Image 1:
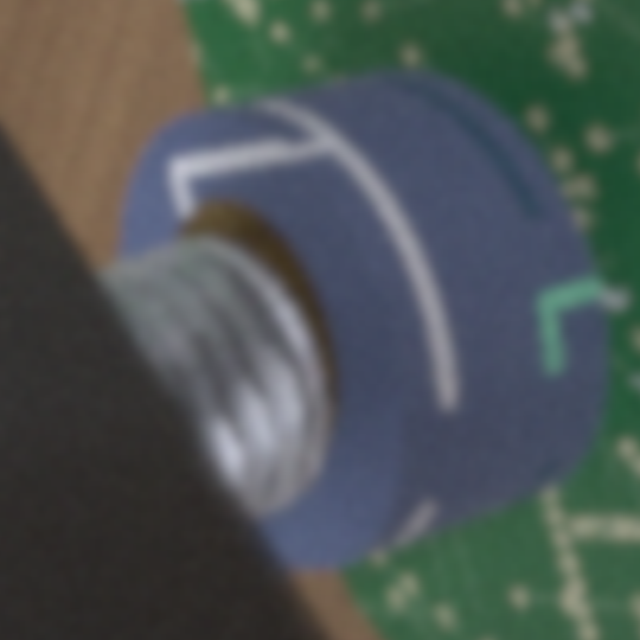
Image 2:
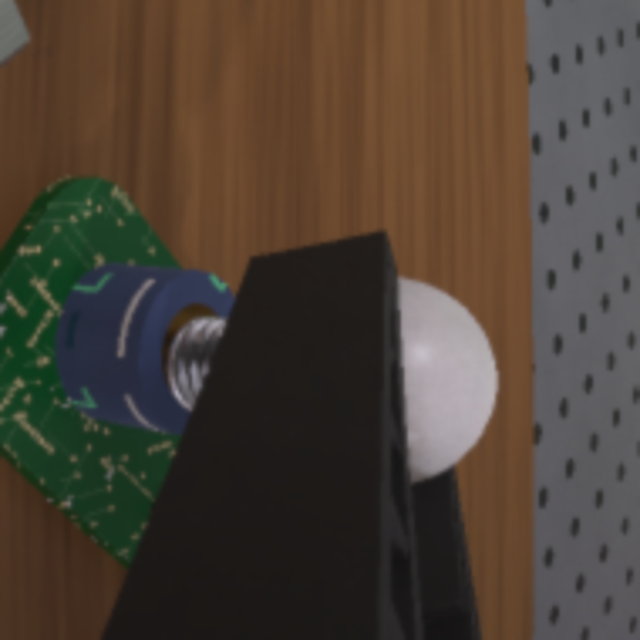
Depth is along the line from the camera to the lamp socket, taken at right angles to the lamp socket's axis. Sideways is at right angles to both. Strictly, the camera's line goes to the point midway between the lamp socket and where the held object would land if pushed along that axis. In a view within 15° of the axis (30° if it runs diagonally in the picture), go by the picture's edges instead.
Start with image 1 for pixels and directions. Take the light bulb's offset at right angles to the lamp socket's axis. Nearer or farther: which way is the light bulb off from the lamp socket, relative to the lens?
Nearer
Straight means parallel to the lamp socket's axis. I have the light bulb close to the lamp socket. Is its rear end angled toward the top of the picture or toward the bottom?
Bottom
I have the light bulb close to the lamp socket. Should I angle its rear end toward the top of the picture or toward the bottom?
Top
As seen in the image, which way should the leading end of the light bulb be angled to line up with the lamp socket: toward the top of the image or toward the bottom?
bottom
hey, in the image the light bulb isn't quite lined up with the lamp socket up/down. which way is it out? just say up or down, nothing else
down
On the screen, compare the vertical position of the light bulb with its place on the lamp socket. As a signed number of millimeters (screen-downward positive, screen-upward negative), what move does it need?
-1.4 mm
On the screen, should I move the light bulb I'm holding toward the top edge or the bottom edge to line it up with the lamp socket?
top
